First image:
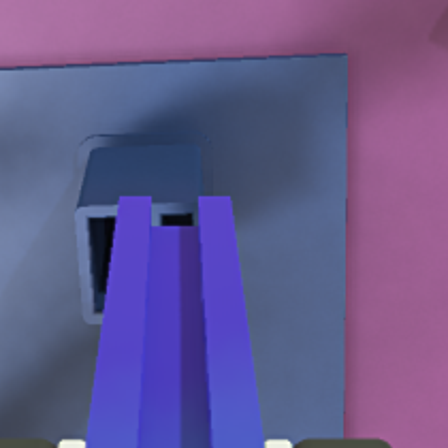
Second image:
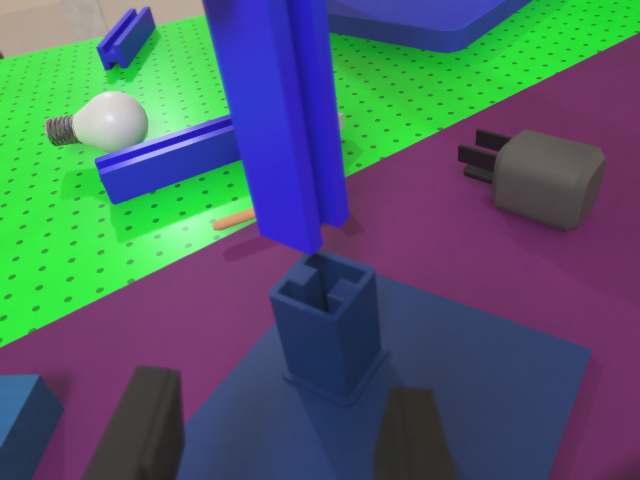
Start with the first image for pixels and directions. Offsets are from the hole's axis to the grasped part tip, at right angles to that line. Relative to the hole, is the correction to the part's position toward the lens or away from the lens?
Away from the lens
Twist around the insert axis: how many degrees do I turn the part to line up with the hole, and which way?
2°, counterclockwise
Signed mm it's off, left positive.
-4.6 mm
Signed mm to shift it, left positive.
4.6 mm
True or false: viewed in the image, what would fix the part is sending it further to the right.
False
